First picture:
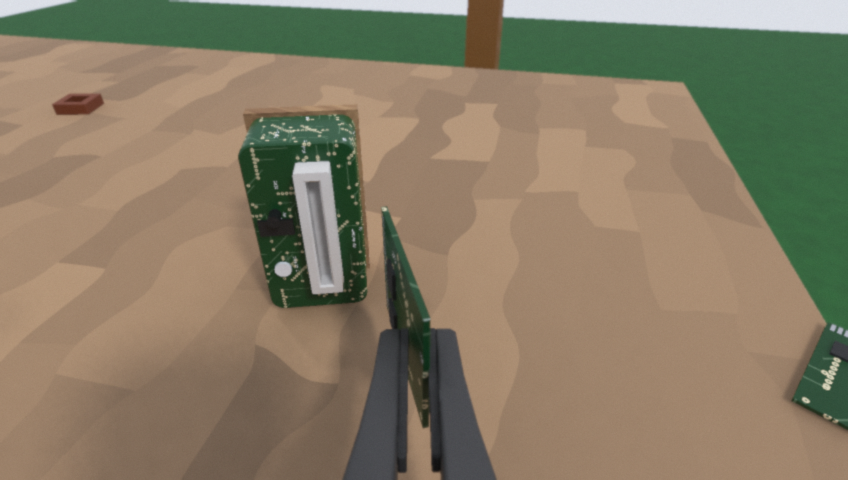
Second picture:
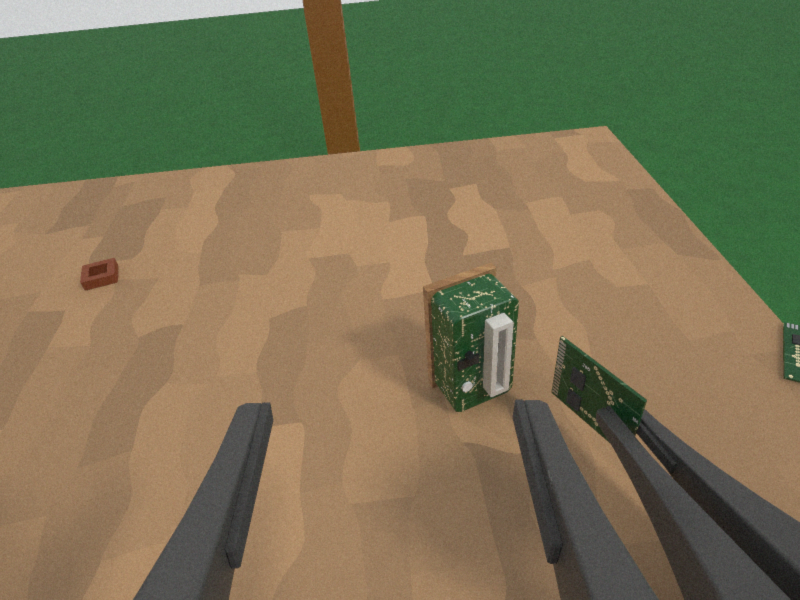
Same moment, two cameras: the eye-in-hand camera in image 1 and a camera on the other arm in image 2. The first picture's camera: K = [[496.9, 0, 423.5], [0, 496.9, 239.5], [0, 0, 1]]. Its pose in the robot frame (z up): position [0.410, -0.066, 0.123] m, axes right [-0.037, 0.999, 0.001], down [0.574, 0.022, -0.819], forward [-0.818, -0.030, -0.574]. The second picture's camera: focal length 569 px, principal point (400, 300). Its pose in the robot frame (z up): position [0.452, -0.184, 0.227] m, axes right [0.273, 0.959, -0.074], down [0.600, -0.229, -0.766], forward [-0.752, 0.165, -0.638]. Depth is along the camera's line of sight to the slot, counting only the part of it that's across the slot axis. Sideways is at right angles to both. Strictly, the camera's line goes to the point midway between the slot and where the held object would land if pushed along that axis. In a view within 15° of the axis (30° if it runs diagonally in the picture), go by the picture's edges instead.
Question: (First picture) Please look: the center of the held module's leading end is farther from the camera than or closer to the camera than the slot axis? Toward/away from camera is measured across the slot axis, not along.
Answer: Closer
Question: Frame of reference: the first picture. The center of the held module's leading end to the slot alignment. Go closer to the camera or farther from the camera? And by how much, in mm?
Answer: Farther, 2.2 mm
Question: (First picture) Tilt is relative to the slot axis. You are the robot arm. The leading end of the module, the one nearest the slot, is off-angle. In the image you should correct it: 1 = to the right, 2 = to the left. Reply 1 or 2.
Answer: 1
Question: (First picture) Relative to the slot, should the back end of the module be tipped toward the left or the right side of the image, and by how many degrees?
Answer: Toward the left side, 8.2 degrees
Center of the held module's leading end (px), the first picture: (386, 259)
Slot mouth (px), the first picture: (319, 238)
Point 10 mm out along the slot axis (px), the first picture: (318, 257)
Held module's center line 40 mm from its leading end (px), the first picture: (421, 365)
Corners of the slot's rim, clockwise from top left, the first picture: (305, 183), (318, 182), (332, 285), (320, 286)
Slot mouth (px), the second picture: (501, 361)
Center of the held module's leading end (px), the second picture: (556, 365)
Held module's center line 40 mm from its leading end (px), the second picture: (628, 423)
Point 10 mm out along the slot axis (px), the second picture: (513, 375)
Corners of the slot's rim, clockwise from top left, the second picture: (499, 332), (507, 329), (503, 387), (496, 390)
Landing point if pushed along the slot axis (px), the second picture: (537, 345)
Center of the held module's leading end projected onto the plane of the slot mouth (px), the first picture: (384, 232)
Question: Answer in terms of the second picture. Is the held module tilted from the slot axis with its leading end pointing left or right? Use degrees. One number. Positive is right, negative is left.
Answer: -6.7
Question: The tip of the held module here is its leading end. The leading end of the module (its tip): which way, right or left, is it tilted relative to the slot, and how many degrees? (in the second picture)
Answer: Left, 6.7°
